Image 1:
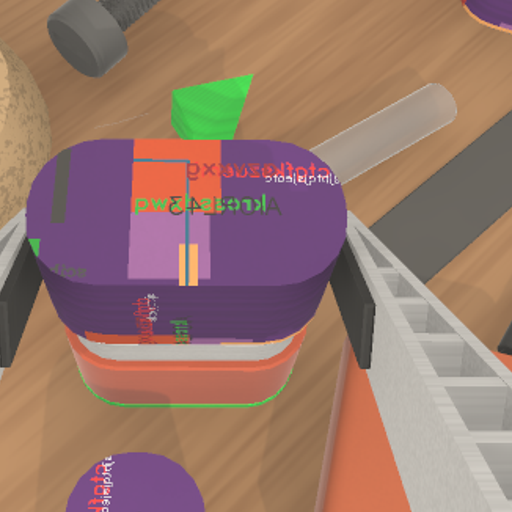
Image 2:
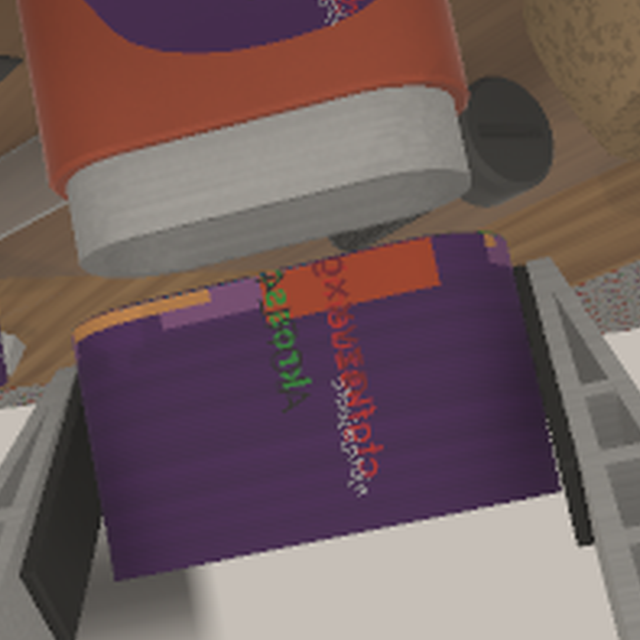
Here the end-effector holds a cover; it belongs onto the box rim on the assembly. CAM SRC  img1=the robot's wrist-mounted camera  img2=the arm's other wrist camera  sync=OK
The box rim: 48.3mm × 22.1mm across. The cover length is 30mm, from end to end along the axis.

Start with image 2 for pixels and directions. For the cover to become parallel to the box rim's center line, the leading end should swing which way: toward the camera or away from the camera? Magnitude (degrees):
0 degrees
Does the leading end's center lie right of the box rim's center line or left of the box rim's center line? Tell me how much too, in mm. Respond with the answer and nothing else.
0.0 mm
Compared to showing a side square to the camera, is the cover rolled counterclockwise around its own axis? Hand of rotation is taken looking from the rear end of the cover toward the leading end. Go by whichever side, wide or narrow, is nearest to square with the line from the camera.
yes
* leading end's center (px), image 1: (186, 277)
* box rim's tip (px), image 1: (186, 292)
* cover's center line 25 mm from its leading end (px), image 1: (186, 221)
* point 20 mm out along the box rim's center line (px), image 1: (186, 252)
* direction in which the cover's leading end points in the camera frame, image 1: [-0.02, 0.52, 0.85]
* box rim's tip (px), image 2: (275, 227)
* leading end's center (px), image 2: (288, 291)
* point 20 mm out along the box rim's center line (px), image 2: (307, 388)
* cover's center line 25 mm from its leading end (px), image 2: (329, 495)
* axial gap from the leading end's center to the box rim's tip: 8.0 mm
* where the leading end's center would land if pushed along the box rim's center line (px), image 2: (275, 227)
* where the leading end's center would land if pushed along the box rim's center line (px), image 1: (186, 292)
